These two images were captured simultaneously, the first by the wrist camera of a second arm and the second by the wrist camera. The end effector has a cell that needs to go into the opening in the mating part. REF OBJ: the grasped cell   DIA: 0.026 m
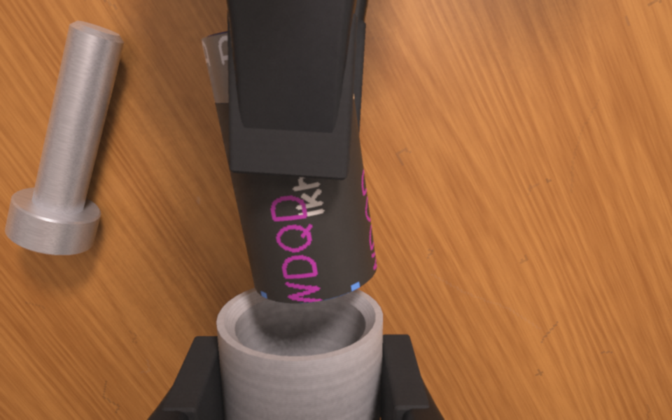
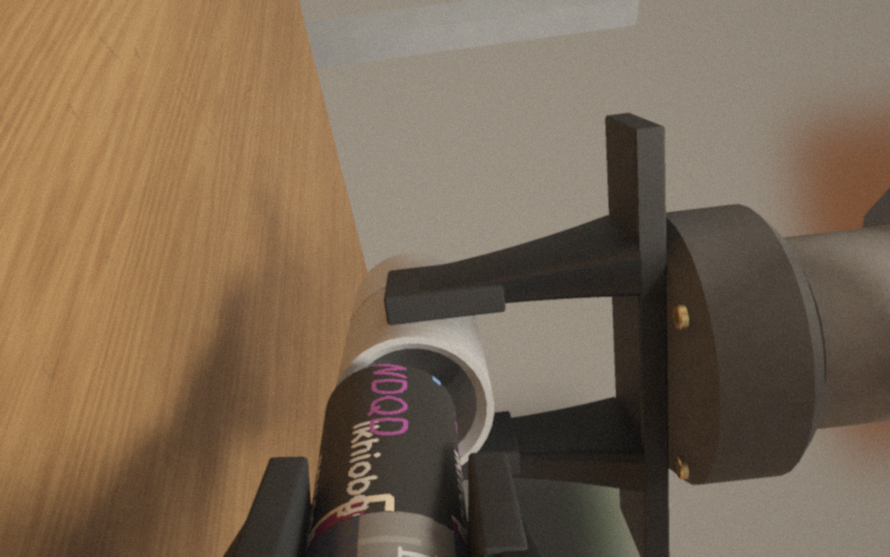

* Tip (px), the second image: (390, 416)
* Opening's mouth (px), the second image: (413, 411)
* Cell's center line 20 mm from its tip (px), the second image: (389, 488)
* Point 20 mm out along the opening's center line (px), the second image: (413, 465)
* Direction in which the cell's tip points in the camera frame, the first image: [0.15, 0.94, 0.31]
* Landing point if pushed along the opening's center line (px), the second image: (391, 399)
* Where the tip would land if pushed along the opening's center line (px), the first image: (316, 304)
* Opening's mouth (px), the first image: (300, 314)
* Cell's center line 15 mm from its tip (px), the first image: (304, 207)

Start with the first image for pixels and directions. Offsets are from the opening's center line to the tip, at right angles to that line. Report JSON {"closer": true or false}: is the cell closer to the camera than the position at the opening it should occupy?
{"closer": false}

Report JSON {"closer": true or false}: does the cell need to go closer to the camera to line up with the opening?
{"closer": true}
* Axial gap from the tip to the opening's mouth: 7 mm
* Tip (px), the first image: (315, 274)

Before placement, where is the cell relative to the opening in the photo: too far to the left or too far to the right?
It's too far to the right.
